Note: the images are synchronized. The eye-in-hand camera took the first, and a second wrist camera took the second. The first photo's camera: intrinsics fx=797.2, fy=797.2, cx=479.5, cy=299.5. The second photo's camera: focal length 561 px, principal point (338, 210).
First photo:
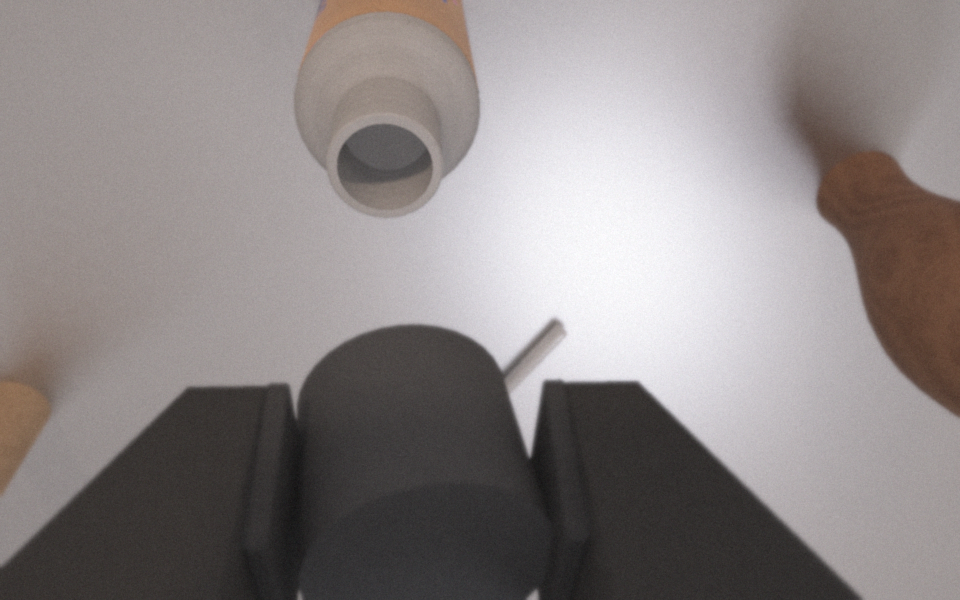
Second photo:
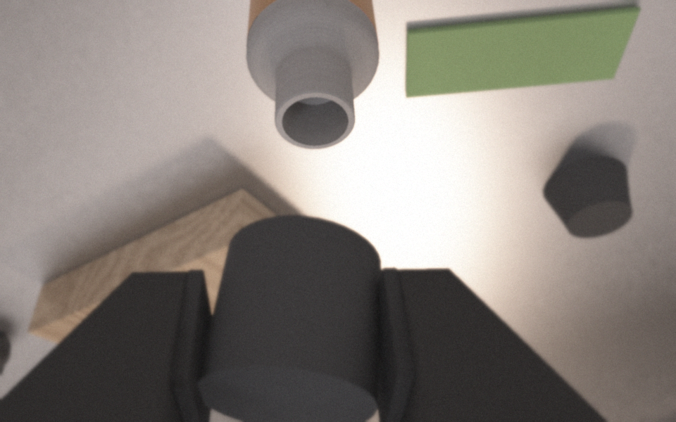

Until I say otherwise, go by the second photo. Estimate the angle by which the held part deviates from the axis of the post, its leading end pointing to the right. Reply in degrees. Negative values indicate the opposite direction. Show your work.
Leading end at (305, 260)
10 mm back along its center line: (296, 327)
If it were straight, that would be at (306, 328)
The difference has a component of 9.7 px to the left
At about 8.04 px/mm, that's 9.7 / 8.04 = 1.2 mm
Its back end leans asin(1.2 / 10) = 7° that way, so its leading end points to the right
Final answer: 7
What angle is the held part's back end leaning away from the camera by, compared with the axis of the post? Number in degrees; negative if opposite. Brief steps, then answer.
Leading end at (305, 260)
10 mm back along its center line: (296, 327)
If it were straight, that would be at (306, 328)
The difference has a component of 0.3 px nearer to the camera
At about 3.53 px/mm, that's 0.3 / 3.53 = 0.1 mm
Its back end leans asin(0.1 / 10) = 1° that way, so its leading end points further from the camera
Final answer: -1
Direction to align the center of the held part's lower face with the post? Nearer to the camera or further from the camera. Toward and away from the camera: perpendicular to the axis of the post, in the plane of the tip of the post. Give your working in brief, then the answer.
The second photo: leading end at (305, 260), post at (315, 122)
The first photo: leading end at (403, 404), post at (385, 168)
Let g be the gap along the axis, d the offset away from the second photo's camera, and s the offset to the right in the second photo
s ≈ -2.1 mm
In the second photo it looks 18.4 mm out along the axis: 0.69 g + 0.72 d + 0.01 s = 18.4
In the first photo it looks 23.1 mm out along the axis: 0.45 g - 0.89 d + 0.1 s = 23.1
Solving: g = 35.4 mm, d = -8.3 mm
Final answer: Further
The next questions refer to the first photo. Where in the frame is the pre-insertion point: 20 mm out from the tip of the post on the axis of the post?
(380, 252)
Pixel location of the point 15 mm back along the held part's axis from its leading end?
(423, 526)
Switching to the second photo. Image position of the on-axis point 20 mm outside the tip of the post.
(318, 207)
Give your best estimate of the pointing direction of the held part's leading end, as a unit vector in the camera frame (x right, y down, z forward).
[0.07, -0.79, 0.61]
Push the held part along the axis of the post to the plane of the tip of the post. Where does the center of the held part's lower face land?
(302, 87)
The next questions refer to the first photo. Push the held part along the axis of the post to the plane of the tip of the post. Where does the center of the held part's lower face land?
(404, 223)
